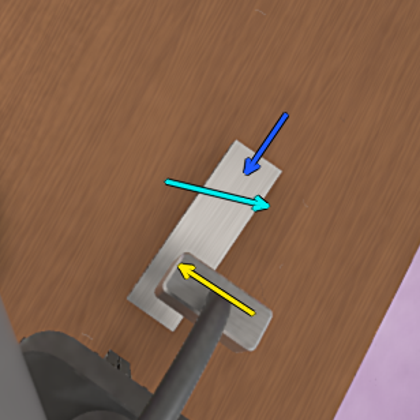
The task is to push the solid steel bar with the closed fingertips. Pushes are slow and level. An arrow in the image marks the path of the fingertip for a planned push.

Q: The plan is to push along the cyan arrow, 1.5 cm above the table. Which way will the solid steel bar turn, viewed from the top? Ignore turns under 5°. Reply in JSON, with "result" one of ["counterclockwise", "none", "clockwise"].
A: {"result": "clockwise"}
